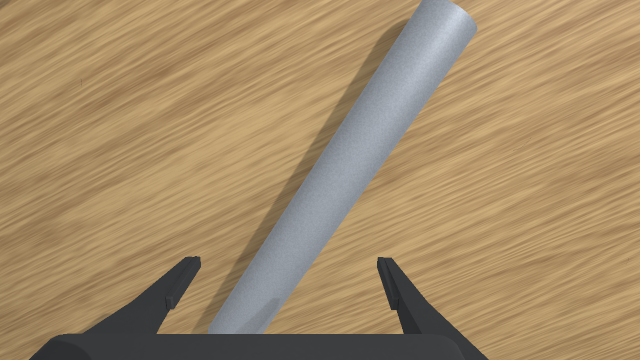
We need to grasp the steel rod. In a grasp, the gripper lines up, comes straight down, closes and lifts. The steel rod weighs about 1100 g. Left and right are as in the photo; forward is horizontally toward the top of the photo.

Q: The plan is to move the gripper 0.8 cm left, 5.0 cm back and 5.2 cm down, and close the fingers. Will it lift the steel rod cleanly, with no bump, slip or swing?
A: No.

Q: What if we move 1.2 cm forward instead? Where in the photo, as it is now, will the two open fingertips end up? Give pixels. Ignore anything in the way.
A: (198, 232) and (378, 233)

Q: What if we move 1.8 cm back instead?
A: (205, 301) and (374, 302)

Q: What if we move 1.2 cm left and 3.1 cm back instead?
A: (178, 331) and (344, 331)

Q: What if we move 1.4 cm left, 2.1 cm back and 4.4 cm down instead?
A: (205, 255) and (333, 256)
